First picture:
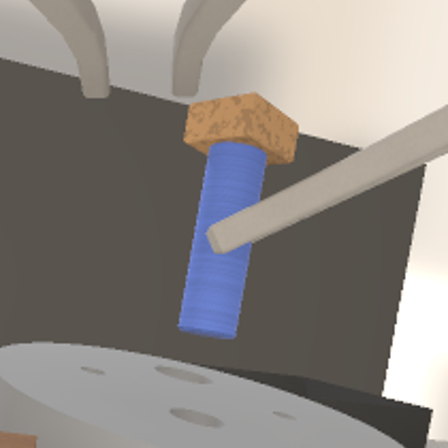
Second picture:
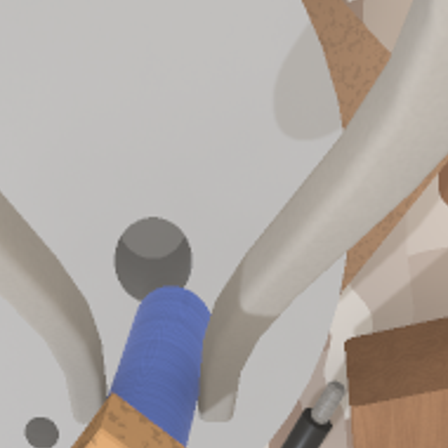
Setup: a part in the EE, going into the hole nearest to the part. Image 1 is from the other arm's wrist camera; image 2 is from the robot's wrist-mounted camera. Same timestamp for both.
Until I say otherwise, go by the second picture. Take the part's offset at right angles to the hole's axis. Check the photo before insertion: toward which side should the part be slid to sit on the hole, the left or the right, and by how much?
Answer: The left, 4 mm
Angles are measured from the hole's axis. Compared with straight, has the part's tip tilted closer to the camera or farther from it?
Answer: Closer to the camera.
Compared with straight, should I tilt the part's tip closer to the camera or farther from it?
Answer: Farther from the camera.
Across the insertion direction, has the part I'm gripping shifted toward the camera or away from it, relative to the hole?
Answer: It has shifted away from the camera.
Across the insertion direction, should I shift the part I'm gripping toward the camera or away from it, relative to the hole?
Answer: I should shift it toward the camera.
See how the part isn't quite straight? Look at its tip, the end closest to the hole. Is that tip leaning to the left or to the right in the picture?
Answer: Right
